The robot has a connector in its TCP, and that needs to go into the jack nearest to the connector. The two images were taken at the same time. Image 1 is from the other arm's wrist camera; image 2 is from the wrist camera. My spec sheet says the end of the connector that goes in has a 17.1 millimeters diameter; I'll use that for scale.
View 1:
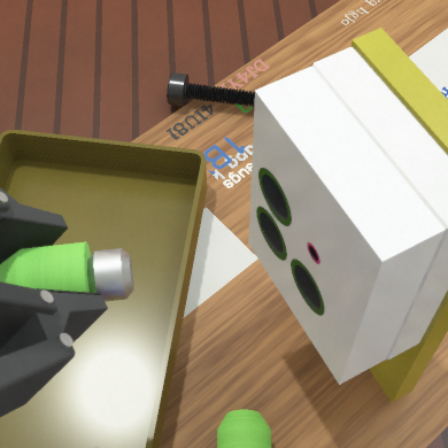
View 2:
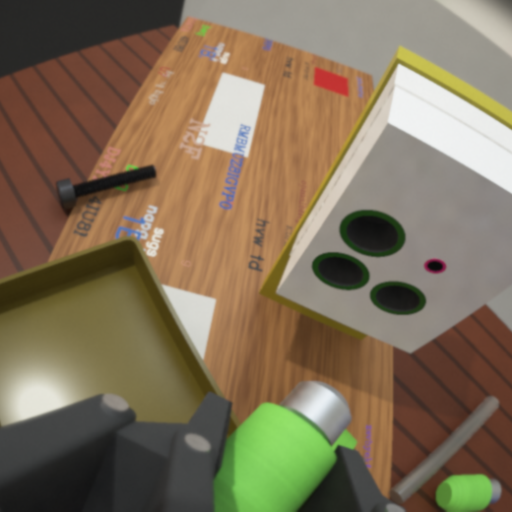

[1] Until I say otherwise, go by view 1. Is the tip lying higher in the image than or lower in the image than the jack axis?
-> lower
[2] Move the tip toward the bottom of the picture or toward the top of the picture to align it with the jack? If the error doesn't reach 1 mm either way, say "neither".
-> up
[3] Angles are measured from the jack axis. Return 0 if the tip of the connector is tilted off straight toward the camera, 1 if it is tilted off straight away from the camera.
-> 0
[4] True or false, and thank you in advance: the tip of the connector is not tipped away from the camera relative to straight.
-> True
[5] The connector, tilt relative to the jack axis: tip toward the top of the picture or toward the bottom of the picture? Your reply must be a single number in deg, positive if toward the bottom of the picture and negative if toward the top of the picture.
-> 18.8
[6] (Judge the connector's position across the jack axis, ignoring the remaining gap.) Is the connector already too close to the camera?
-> No
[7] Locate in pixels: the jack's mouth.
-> (274, 197)
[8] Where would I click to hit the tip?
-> (131, 272)
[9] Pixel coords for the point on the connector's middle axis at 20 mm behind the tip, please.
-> (71, 279)
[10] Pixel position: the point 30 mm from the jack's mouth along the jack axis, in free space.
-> (198, 232)
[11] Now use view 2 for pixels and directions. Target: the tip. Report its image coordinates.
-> (329, 397)
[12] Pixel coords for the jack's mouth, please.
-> (372, 234)
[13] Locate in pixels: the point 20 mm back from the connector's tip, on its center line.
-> (281, 453)
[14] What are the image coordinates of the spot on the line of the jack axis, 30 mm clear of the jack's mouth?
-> (353, 310)
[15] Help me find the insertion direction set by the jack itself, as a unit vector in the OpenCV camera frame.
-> [0.33, -0.69, 0.64]
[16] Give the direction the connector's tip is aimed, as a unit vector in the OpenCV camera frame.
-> [0.64, -0.48, 0.60]
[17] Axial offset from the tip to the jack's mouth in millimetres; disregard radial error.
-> 55.9 mm
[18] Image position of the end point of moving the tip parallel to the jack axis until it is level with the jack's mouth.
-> (370, 241)
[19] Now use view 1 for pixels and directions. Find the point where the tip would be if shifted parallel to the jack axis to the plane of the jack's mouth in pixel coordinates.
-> (276, 204)
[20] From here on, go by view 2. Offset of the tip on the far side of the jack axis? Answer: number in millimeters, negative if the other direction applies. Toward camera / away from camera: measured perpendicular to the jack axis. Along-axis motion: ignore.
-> 3.5
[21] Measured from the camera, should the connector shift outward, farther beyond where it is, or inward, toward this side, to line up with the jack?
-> Inward
